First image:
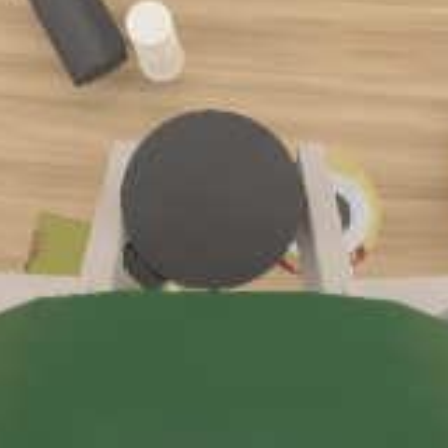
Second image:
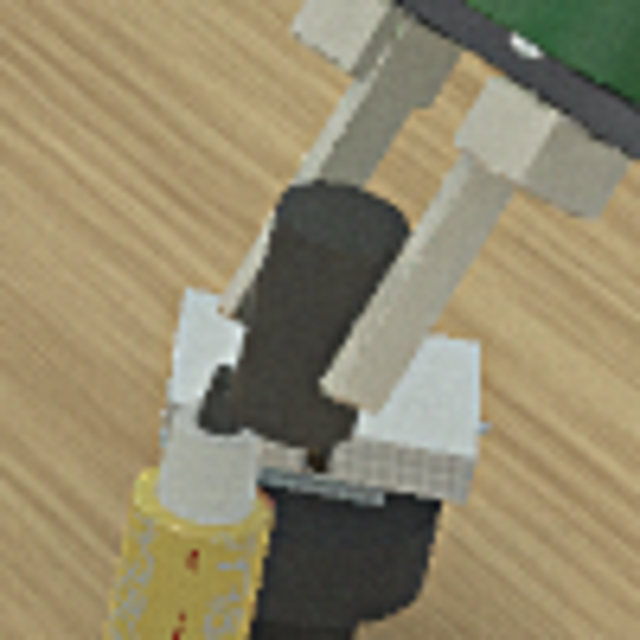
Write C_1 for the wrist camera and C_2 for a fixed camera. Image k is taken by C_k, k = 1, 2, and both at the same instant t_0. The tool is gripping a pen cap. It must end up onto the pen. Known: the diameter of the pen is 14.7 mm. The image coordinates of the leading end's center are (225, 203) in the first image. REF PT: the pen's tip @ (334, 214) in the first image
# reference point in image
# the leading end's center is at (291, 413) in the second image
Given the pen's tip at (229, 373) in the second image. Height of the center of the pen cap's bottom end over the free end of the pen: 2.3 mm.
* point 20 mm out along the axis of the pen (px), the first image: (354, 213)
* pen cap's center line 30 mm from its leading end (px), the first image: (212, 200)
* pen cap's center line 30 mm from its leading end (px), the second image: (338, 235)
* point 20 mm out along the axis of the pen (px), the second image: (253, 254)
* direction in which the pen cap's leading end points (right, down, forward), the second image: [-0.20, 0.85, 0.49]
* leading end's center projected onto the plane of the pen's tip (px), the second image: (288, 426)
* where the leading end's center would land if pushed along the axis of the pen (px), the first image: (225, 203)

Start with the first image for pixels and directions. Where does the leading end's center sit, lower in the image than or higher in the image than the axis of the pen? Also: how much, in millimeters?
higher, 2 mm

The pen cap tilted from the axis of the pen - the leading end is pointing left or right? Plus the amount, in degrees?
right, 3 degrees

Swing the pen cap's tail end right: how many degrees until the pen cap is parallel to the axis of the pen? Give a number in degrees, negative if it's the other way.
+3

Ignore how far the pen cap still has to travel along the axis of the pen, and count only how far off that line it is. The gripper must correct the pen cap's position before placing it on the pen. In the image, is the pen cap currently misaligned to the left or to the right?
To the left

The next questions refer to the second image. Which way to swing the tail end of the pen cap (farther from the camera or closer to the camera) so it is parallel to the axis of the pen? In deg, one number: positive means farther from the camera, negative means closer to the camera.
+2

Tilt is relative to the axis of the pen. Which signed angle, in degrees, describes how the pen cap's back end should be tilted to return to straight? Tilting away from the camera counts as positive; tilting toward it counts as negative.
+2°
